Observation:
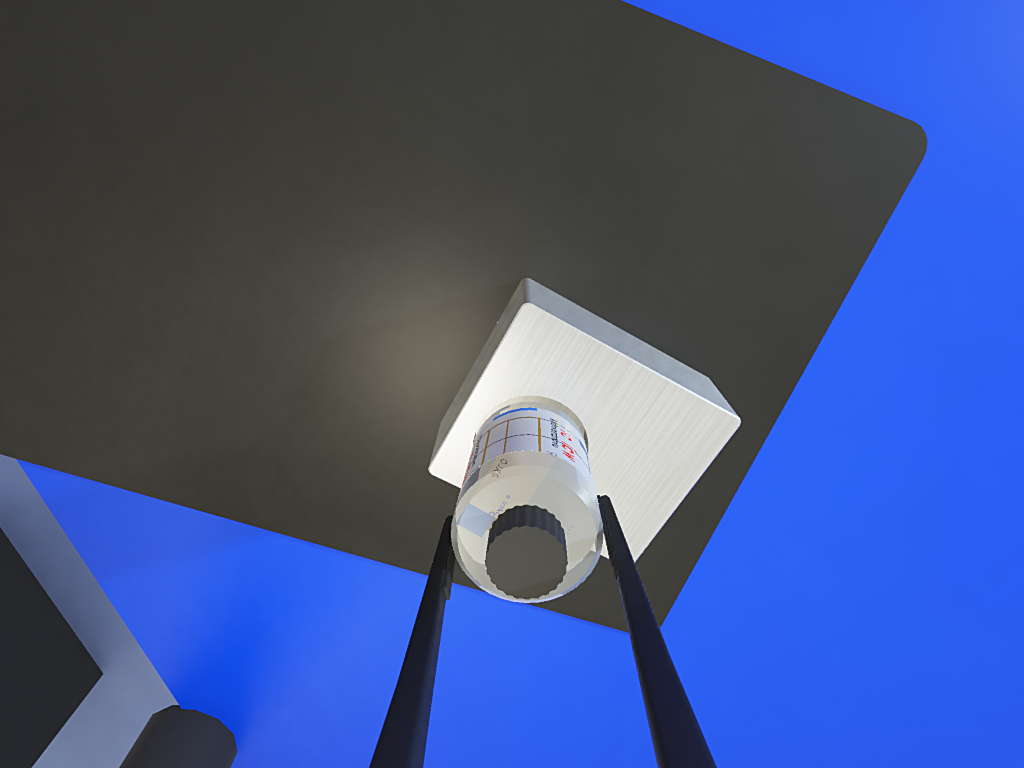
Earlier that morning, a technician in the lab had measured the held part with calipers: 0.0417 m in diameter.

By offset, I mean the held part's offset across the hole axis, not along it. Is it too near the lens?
No
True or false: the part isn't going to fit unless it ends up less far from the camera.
True
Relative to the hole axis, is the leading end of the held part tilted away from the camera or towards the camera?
Away
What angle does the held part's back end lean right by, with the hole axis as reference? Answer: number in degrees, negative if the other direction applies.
-1
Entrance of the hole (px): (530,448)
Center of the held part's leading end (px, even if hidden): (529,454)
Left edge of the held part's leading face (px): (478,455)
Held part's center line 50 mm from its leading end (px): (527,517)
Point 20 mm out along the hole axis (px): (531,476)
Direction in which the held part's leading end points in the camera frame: [0.03, -0.26, 0.96]
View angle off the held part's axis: 21°
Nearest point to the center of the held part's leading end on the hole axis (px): (530,452)
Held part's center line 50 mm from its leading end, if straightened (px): (531,536)
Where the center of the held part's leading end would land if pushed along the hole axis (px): (529,451)
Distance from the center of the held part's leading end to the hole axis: 1.2 mm
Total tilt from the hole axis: 7°
